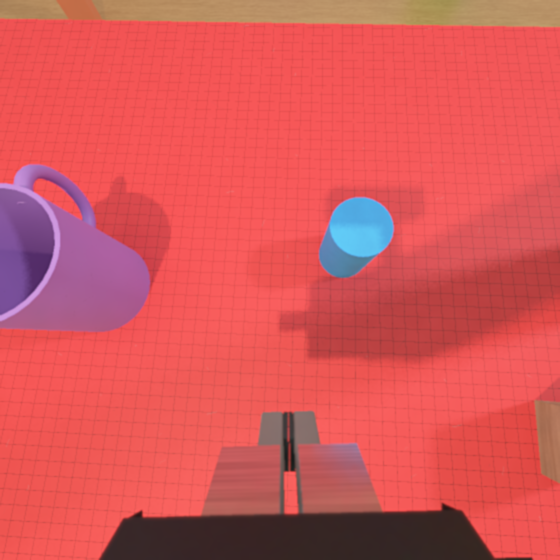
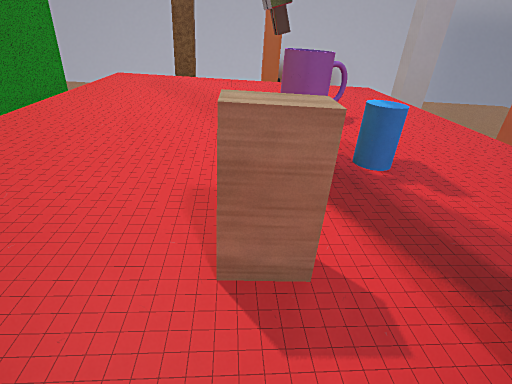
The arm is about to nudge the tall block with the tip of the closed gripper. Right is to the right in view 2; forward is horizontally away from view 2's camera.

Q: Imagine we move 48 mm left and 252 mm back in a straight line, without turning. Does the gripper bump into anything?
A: No
